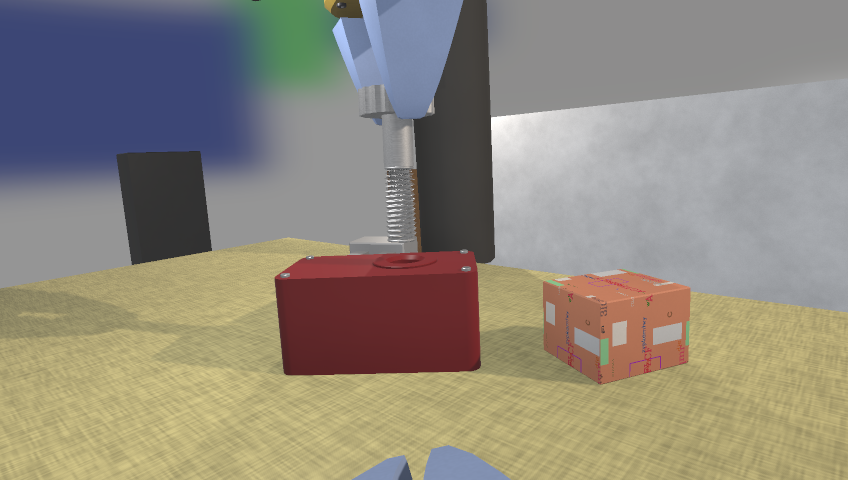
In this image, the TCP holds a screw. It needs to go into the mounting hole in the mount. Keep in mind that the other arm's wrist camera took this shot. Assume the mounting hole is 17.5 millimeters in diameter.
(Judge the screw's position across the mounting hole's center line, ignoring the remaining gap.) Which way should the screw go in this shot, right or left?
It should go right.
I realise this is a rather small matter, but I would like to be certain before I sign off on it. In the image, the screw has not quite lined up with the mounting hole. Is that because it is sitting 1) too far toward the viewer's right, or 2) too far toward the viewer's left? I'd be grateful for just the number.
2
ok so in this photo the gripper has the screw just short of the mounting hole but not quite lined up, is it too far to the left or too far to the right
too far to the left
